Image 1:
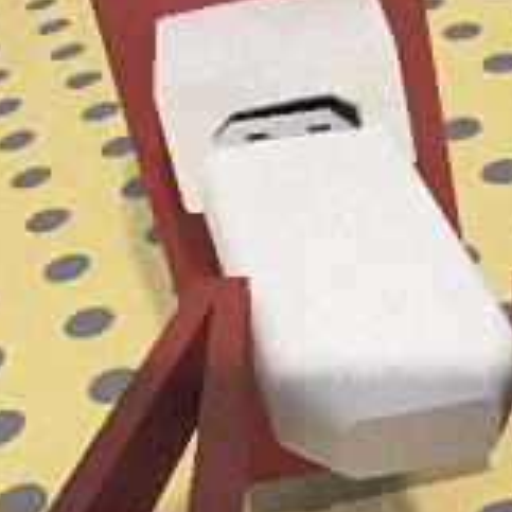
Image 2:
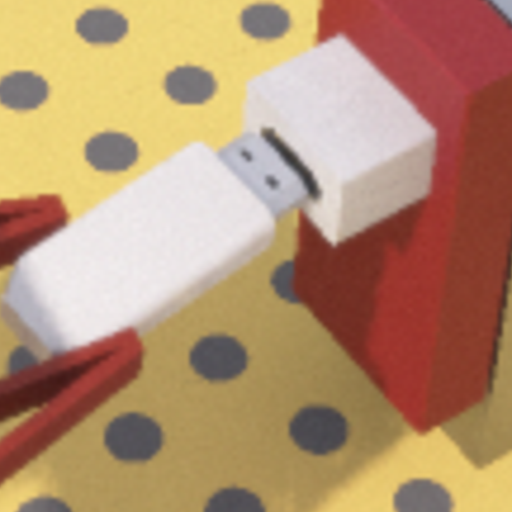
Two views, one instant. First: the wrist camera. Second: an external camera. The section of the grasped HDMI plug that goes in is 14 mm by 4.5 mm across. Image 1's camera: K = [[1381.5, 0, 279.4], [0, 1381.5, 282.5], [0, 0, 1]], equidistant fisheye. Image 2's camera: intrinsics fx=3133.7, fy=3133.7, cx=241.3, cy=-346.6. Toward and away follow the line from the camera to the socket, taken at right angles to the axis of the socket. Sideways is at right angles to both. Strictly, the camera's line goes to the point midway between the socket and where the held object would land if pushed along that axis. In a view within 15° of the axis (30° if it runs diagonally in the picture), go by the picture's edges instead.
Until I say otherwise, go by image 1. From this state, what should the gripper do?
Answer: Tilt the grasped HDMI plug's tail end 7° left, pivoting on its tip. Turn it 9° counterclockwise, as seen from its tail end. Shift the grasped HDMI plug 0.8 mm right. Then slide it straight in.
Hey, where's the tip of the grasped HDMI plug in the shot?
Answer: (281, 134)
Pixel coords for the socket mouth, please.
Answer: (287, 127)
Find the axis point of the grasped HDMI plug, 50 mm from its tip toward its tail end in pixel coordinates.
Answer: (421, 438)
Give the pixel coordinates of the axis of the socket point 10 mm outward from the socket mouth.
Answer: (296, 175)
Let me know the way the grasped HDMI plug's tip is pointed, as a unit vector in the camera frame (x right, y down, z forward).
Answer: [-0.20, -0.52, 0.83]
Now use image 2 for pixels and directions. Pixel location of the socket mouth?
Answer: (291, 162)
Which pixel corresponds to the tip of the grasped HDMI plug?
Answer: (277, 162)
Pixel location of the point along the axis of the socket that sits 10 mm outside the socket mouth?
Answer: (238, 189)
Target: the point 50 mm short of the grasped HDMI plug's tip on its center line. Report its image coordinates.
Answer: (26, 334)
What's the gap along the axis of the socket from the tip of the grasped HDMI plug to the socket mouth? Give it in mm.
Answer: 2.1 mm
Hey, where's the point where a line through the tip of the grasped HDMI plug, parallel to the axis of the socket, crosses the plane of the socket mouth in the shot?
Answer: (288, 156)
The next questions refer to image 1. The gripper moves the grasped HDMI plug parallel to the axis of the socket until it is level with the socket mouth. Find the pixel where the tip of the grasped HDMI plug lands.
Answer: (279, 124)
